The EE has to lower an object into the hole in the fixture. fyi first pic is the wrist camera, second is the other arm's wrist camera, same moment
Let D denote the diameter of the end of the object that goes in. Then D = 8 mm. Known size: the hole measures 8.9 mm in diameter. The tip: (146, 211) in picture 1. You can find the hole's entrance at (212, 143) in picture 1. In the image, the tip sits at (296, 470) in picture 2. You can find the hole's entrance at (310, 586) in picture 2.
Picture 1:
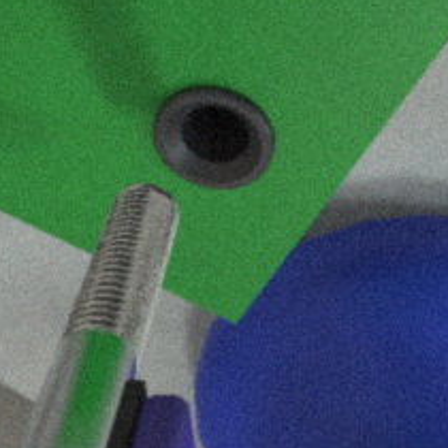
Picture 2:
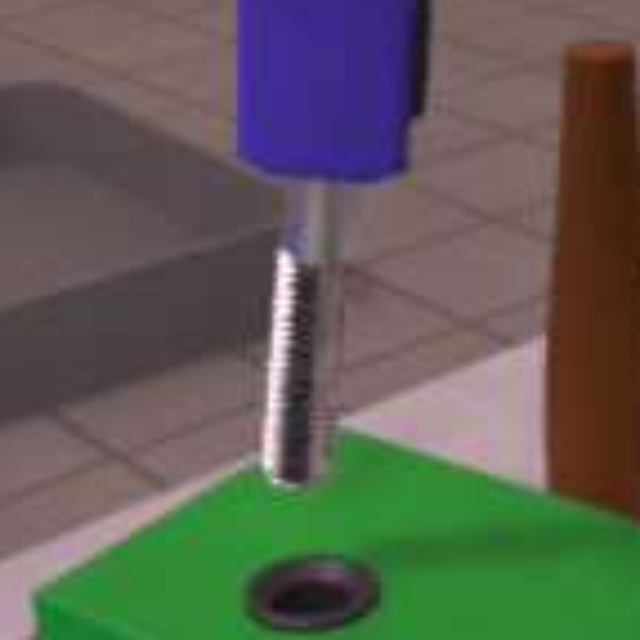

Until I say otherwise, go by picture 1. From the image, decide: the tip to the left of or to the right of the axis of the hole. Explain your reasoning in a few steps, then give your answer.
Tip at (146, 211), hole at (212, 143)
Gap along the axis ≈ 11.5 mm
Pushed straight in, it lands at (169, 152)
Its miss has a component of 37.1 px left
Scale that way ≈ 8.05 px/mm
Offset = 37.1 / 8.05 = 4.6 mm
So: Left
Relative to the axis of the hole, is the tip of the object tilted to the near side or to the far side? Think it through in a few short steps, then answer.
If it were straight, the object would be seen about 43° from end-on
It's seen about 31° from end-on
Its rear end leans 43 - 31 = 12° to the near side, so its tip points to the far side
So: Far side
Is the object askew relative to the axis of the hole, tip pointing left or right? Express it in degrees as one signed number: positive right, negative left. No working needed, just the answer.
-2
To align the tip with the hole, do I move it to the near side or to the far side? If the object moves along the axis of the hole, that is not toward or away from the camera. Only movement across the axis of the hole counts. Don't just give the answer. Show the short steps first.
Picture 1: tip at (146, 211), hole at (212, 143)
Picture 2: tip at (296, 470), hole at (310, 586)
Let g be the gap along the axis, d the offset away from picture 1's camera, and s the offset to the right in picture 1
s ≈ -4.6 mm
In picture 1 it looks 10.0 mm out along the axis: 0.62 g + 0.78 d + 0.02 s = 10.0
In picture 2 it looks -0.4 mm across the axis (right is positive): -0.82 d - 0.57 s = -0.4
Solving: g = 11.6 mm, d = 3.7 mm
So: Near side
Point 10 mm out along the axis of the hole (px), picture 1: (194, 193)
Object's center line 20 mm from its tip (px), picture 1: (113, 309)
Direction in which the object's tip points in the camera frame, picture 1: [0.02, -0.41, 0.91]
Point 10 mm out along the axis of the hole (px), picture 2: (303, 507)
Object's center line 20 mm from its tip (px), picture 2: (310, 317)
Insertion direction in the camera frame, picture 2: [0.04, 0.84, 0.54]
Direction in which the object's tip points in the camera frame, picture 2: [-0.12, 0.76, 0.63]
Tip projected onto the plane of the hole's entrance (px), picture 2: (304, 560)
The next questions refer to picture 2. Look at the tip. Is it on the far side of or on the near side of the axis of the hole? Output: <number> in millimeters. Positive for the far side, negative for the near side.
+5.9
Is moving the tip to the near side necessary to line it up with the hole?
Yes
